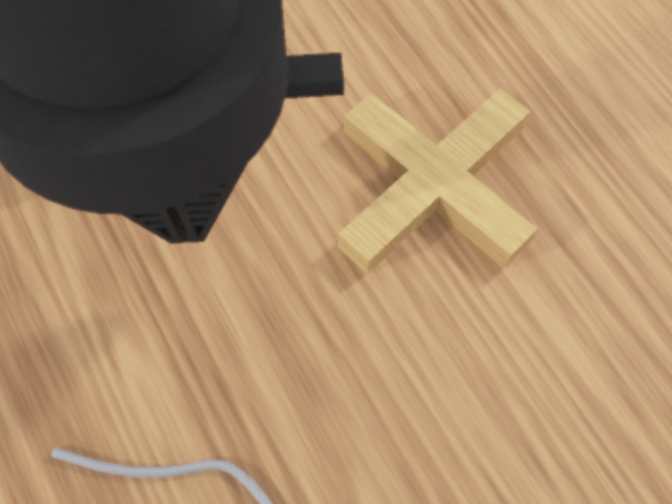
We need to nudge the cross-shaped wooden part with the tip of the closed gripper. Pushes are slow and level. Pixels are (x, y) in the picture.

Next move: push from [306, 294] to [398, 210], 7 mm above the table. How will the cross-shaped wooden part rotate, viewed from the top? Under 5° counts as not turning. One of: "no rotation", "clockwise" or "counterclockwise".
no rotation
